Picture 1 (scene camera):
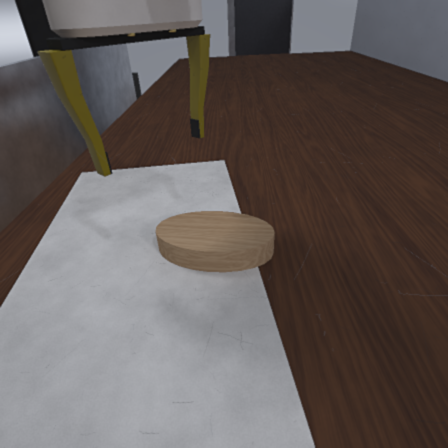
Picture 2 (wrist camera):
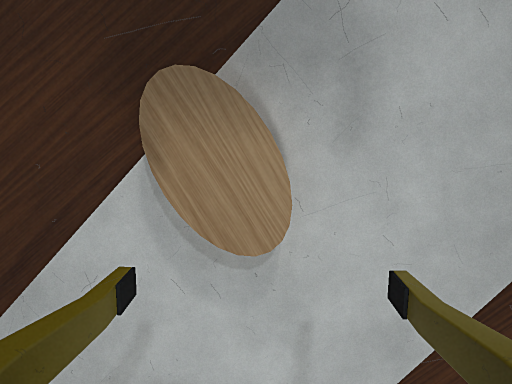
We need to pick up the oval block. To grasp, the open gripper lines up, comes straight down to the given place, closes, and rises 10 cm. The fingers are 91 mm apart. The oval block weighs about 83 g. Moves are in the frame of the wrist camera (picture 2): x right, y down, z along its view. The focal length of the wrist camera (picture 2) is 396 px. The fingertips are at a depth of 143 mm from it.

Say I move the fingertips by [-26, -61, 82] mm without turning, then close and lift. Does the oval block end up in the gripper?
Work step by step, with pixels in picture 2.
Open fingertips: [134, 140] and [293, 142]
Their height above the table: 9 mm
Way in: clear.
The fingers overlap it by 15 mm from their tips.
Width at the pads: 74 mm
Once gripped, the pads press on it about 15° from head-on.
Weight: about 83 g
Center of mass: [219, 162], 12 mm horizontally from the middle of where it's gripped
The pads can hold that.
Answer: Yes

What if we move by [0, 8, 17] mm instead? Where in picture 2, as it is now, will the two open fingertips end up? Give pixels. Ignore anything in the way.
[149, 291] and [373, 294]

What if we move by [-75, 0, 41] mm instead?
[3, 260] and [197, 263]

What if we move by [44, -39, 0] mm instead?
[258, 172] and [511, 175]

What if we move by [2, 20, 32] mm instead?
[162, 310] and [367, 313]

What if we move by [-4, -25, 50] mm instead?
[159, 206] and [345, 208]
